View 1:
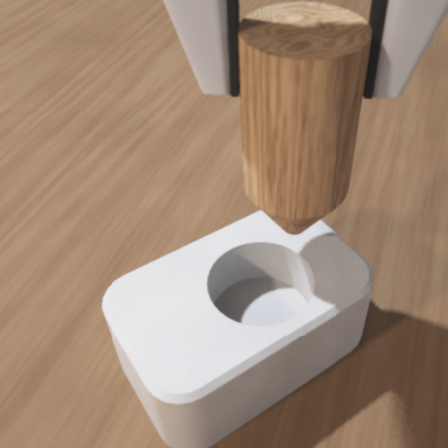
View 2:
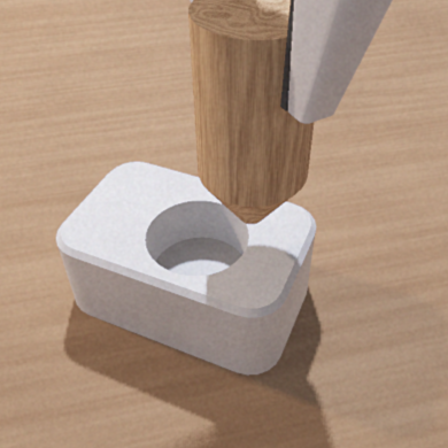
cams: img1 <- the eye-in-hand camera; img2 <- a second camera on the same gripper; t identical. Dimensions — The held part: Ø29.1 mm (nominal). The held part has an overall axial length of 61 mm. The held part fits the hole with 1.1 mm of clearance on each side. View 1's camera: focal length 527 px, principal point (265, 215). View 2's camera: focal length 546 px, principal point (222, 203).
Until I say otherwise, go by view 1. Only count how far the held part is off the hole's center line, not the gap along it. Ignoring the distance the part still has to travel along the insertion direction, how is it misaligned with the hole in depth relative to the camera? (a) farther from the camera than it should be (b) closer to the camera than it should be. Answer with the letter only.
a
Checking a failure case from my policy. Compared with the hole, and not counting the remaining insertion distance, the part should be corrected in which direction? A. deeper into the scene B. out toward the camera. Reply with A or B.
B
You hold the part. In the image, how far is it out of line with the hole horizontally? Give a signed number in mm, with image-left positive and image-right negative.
-9.2 mm
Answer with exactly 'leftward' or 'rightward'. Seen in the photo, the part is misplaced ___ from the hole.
rightward
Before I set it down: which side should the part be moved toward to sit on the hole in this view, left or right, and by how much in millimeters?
Left, 9.2 millimeters
